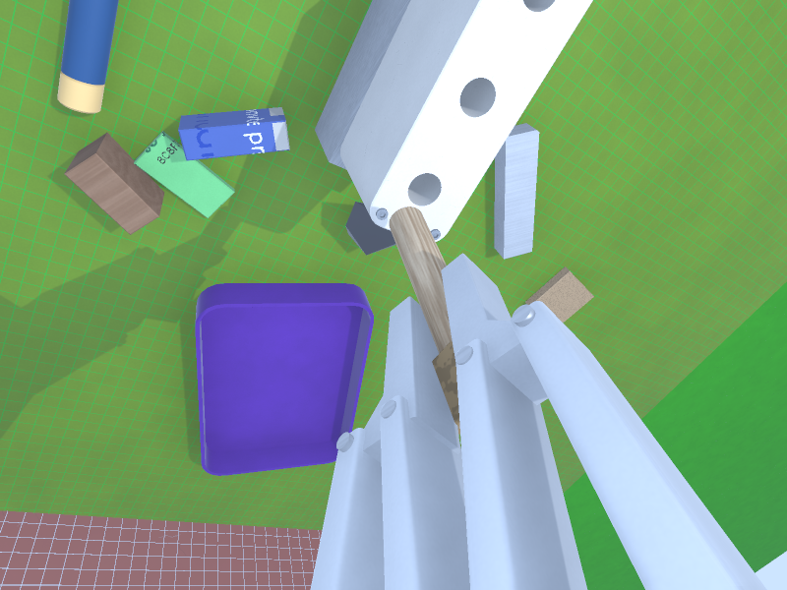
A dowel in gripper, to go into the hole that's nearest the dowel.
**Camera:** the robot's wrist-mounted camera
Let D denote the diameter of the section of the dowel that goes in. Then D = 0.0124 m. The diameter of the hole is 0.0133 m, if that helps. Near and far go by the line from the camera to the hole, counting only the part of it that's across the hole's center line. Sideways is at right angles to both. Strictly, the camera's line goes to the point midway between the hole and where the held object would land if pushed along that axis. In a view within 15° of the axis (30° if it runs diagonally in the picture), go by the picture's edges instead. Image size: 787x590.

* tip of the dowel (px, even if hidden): (405, 218)
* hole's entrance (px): (424, 189)
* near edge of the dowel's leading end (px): (398, 210)
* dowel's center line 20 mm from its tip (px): (421, 256)
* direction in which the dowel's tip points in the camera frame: [-0.26, -0.71, 0.65]
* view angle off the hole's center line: 31°
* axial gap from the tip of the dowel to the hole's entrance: 14.8 mm
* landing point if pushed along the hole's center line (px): (393, 200)
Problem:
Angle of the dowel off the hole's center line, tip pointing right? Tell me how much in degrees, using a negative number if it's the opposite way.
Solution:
6
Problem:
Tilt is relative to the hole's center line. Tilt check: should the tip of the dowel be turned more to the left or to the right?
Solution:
left
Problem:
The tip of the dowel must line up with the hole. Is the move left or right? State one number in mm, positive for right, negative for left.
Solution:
11.8
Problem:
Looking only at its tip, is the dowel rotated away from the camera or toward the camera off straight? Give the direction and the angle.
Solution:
Toward the camera, 9°
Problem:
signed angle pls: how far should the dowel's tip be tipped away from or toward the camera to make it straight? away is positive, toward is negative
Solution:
+9°
